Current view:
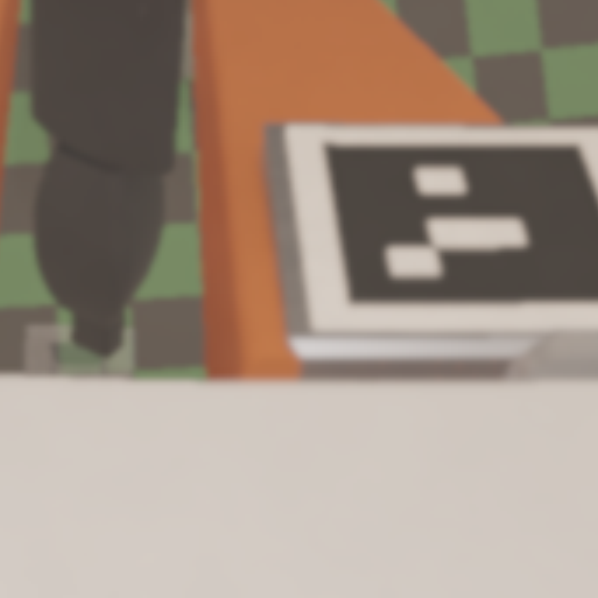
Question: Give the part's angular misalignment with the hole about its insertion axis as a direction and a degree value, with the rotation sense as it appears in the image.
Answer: clockwise 27 deg
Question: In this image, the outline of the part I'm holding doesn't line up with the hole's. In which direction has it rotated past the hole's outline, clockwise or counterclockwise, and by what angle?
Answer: Clockwise, 27°.
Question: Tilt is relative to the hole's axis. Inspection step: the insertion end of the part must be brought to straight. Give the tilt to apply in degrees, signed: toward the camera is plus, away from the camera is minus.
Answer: 4°
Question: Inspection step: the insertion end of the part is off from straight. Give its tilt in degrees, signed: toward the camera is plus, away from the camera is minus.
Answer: -4°
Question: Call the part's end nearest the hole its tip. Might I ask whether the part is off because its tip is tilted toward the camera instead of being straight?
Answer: No
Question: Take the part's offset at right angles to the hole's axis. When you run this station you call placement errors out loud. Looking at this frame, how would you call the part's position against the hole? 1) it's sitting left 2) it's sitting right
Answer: 2
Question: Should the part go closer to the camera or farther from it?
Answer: Farther
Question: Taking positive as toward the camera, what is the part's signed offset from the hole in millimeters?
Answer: +1 mm
